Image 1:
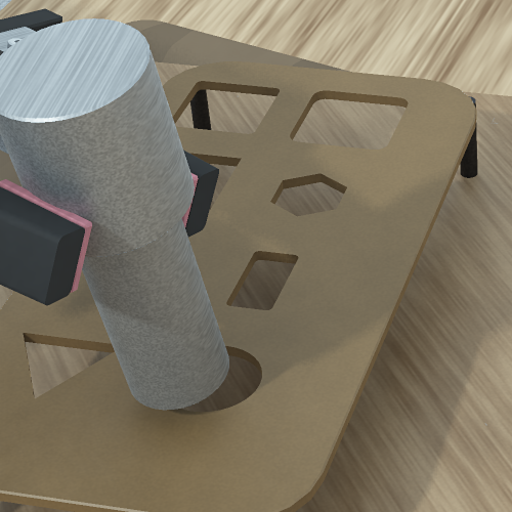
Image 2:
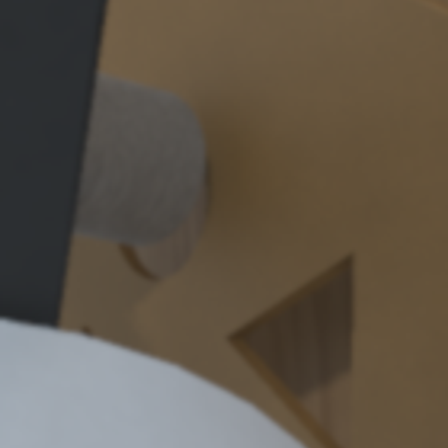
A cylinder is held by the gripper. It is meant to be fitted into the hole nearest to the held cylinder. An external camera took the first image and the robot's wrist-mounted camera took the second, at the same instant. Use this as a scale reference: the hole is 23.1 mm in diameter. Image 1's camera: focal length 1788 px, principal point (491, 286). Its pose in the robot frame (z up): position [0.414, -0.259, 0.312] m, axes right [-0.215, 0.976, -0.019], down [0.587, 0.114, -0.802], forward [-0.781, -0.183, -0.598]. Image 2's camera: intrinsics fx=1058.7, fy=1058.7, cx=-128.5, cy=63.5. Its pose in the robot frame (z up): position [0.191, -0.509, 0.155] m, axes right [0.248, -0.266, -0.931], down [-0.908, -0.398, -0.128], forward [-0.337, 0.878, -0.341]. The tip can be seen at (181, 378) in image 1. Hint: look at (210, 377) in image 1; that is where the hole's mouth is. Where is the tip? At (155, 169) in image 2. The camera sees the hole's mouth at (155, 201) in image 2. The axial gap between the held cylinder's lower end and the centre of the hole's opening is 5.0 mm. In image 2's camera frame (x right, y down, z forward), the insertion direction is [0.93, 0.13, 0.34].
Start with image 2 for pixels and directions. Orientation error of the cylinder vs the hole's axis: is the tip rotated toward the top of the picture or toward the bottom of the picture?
Down
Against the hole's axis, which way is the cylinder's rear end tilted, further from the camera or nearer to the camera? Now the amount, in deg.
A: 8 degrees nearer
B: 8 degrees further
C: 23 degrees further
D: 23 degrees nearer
A
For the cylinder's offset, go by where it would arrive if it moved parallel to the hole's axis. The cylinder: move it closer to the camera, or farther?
Farther
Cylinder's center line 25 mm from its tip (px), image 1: (151, 296)
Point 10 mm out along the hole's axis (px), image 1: (205, 342)
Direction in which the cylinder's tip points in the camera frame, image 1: [0.14, 0.72, 0.68]
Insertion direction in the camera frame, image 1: [0.02, 0.80, 0.60]
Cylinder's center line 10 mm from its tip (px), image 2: (101, 157)
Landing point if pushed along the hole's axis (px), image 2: (184, 172)
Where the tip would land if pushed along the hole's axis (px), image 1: (184, 395)
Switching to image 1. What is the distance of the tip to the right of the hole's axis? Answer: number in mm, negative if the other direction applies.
-6.1
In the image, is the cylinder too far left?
Yes
